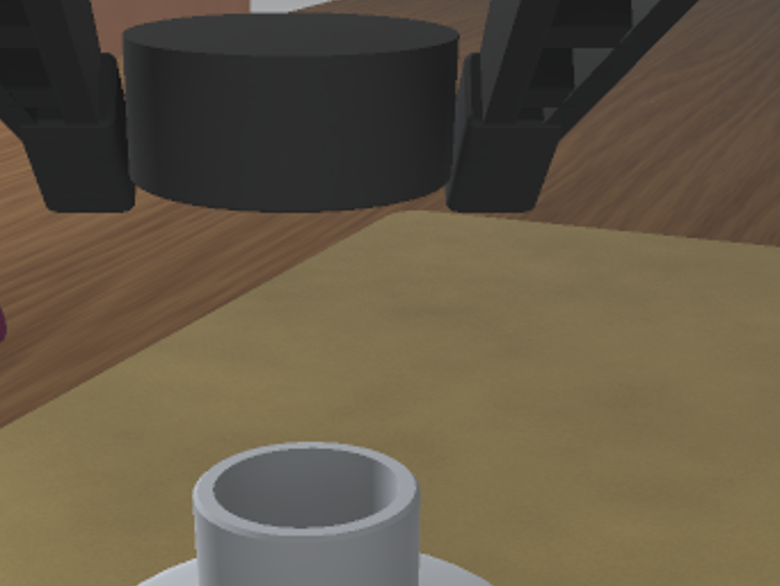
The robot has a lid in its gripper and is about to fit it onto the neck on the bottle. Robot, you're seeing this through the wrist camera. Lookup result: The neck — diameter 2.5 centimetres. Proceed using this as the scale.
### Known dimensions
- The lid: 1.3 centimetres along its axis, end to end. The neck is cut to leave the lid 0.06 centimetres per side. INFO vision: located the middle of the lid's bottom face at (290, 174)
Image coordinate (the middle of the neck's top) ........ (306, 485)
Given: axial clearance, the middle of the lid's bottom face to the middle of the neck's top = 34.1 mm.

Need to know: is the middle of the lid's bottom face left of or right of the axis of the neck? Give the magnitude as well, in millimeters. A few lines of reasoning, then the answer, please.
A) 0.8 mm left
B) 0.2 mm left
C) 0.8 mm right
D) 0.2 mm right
Leading end at (290, 174), neck at (306, 485)
Gap along the axis ≈ 34.1 mm
Pushed straight on, it lands at (299, 490)
Its miss has a component of 7.4 px left
Scale that way ≈ 9.14 px/mm
Offset = 7.4 / 9.14 = 0.8 mm
Answer: A

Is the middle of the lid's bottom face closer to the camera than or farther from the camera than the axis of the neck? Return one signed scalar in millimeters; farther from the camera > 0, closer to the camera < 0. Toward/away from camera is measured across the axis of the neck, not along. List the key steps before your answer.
Leading end at (290, 174), neck at (306, 485)
Gap along the axis ≈ 34.1 mm
Pushed straight on, it lands at (299, 490)
Its miss has a component of 4.7 px closer to the camera
Scale that way ≈ 3.93 px/mm
Offset = 4.7 / 3.93 = 1.2 mm
Answer: -1.2

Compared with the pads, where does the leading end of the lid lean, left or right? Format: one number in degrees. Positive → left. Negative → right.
0

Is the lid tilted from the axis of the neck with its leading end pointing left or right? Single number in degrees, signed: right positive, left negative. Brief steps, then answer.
Leading end at (290, 174)
10 mm back along its center line: (290, 66)
If it were straight, that would be at (287, 66)
The difference has a component of 2.9 px right
At about 10.64 px/mm, that's 2.9 / 10.64 = 0.3 mm
Its rear end leans asin(0.3 / 10) = 2° that way, so its leading end points left
Answer: -2
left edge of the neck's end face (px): (197, 488)
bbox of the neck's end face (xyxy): [197, 442, 415, 535]
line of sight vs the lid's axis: 78°
